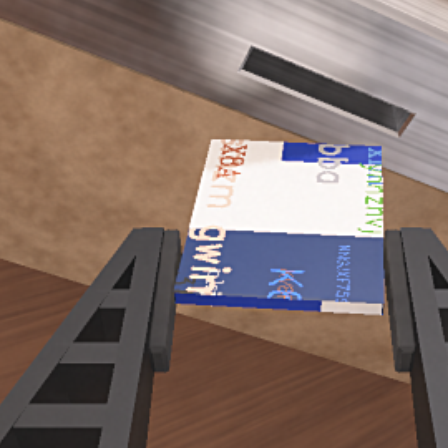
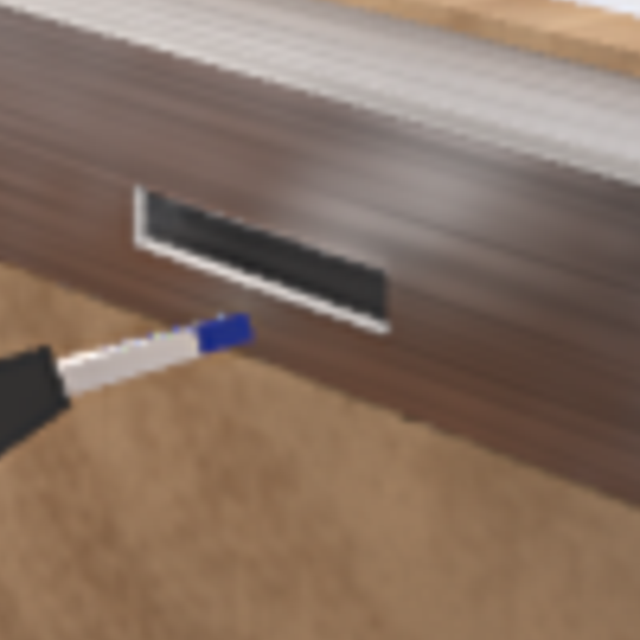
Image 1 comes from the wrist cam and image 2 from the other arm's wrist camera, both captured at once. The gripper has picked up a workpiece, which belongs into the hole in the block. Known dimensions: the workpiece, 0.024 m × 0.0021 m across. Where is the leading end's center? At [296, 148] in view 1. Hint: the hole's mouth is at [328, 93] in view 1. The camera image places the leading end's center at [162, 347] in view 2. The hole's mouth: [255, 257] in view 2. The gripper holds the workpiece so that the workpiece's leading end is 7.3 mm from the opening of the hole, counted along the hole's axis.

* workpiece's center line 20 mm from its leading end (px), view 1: [285, 237]
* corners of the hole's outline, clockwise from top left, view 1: [253, 49], [411, 115], [397, 134], [241, 71]
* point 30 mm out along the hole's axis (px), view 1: [343, 232]
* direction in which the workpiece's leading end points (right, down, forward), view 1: [0.08, -0.63, 0.77]
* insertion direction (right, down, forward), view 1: [-0.02, -0.67, 0.74]
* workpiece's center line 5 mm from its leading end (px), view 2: [108, 363]
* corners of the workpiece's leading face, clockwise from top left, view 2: [77, 355], [248, 311], [256, 339], [85, 381]
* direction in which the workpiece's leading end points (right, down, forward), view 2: [0.86, -0.23, 0.46]
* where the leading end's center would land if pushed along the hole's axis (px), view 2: [232, 321]
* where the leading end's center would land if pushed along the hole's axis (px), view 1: [294, 118]

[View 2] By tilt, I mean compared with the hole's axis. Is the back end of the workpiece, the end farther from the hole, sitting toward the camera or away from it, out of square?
Away from it

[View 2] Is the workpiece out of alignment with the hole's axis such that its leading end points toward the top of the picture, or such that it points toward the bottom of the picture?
down

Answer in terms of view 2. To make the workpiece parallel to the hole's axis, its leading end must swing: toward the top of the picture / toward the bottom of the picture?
up

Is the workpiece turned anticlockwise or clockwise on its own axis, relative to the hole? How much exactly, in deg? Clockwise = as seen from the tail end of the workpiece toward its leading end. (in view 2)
26° anticlockwise

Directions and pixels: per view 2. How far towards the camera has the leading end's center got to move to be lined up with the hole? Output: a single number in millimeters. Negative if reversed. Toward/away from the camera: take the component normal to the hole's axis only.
5

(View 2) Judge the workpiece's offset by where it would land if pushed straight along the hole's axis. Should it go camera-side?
Yes.

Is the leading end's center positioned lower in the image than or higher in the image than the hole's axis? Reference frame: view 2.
lower
